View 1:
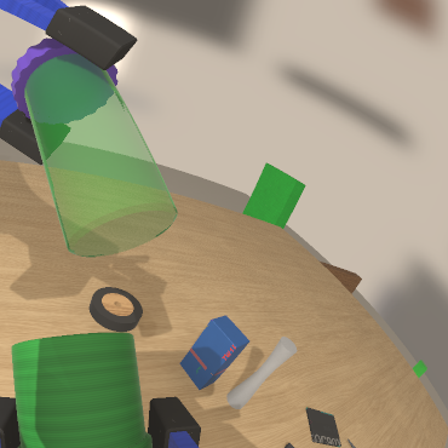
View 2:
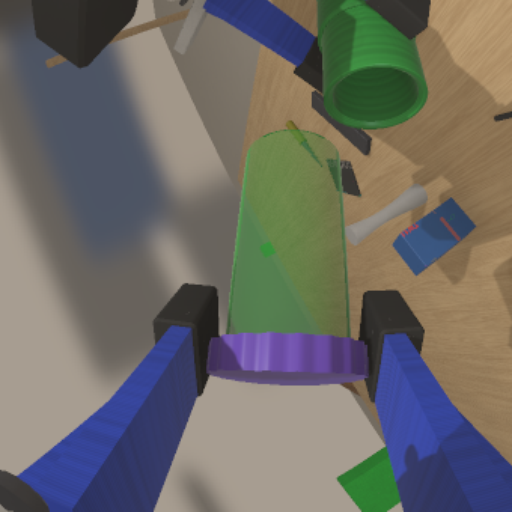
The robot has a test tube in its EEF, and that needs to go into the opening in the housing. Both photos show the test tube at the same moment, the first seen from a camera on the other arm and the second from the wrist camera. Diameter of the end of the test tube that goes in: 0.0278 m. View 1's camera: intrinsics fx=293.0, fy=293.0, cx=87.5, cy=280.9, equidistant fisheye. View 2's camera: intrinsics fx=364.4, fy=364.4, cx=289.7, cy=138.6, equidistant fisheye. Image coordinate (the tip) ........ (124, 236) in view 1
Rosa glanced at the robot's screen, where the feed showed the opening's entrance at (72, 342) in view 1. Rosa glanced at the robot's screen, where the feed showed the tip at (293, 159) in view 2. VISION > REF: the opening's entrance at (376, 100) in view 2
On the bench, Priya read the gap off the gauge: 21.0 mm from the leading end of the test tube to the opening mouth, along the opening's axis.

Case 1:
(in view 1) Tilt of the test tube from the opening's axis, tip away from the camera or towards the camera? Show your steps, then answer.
Tip at (124, 236)
50 mm back along its center line: (71, 97)
If it were straight, that would be at (97, 104)
The difference has a component of 11.5 px towards the camera
At about 2.34 px/mm, that's 11.5 / 2.34 = 4.9 mm
Its rear end leans asin(4.9 / 50) = 6° that way, so its tip points away from the camera
=> Away
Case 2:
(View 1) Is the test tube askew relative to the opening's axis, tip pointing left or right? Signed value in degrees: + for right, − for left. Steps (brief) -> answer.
Tip at (124, 236)
50 mm back along its center line: (71, 97)
If it were straight, that would be at (97, 104)
The difference has a component of 26.3 px left
At about 3.13 px/mm, that's 26.3 / 3.13 = 8.4 mm
Its rear end leans asin(8.4 / 50) = 10° that way, so its tip points right
=> 10
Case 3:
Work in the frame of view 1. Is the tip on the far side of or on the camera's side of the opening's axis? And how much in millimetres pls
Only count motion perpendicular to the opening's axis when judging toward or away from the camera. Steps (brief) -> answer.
View 1: tip at (124, 236), opening at (72, 342)
View 2: tip at (293, 159), opening at (376, 100)
Let g be the gap along the axis, d the offset away from view 1's camera, and s the offset to the right in view 1
s ≈ 16.8 mm
In view 1 it looks 23.3 mm out along the axis: 0.99 g - 0.11 d + 0.01 s = 23.3
In view 2 it looks -26.5 mm across the axis (right is positive): 0.67 d - 0.74 s = -26.5
Solving: g = 21.0 mm, d = -21.0 mm
=> 21.0 mm to the camera's side
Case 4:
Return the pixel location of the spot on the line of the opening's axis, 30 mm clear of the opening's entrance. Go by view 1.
(63, 246)
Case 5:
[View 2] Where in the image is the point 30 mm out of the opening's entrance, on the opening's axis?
(385, 184)
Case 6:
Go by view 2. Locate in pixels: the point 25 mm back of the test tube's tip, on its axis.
(291, 233)
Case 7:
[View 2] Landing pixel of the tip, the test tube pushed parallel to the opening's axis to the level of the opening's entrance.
(295, 103)
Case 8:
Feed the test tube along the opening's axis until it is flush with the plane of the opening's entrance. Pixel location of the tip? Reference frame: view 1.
(138, 323)
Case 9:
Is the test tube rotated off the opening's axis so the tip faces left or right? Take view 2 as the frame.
Left
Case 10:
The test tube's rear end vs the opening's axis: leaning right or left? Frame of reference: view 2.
Right
